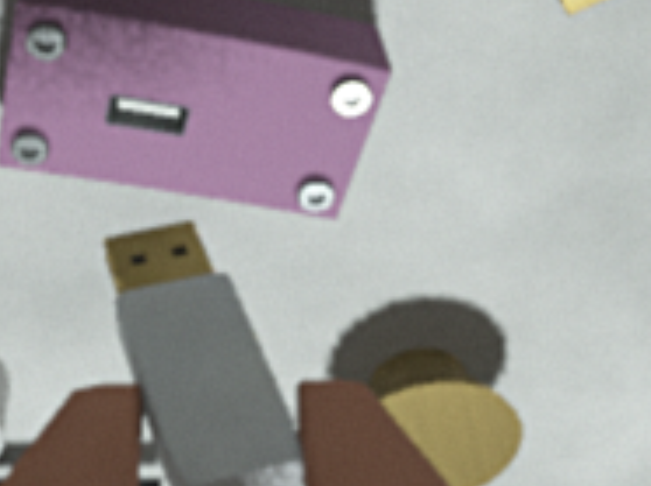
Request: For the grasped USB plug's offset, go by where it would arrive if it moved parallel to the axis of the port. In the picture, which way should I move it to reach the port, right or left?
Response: left
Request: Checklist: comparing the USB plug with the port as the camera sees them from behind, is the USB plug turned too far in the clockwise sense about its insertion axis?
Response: No
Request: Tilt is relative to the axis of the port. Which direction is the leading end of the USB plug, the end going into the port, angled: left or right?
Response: left
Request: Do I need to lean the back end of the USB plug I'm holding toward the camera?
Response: Yes.
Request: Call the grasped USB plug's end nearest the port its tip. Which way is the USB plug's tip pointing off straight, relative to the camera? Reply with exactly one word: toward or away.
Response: toward
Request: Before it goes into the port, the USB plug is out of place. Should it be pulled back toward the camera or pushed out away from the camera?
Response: Pushed out
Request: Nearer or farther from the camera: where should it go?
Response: farther
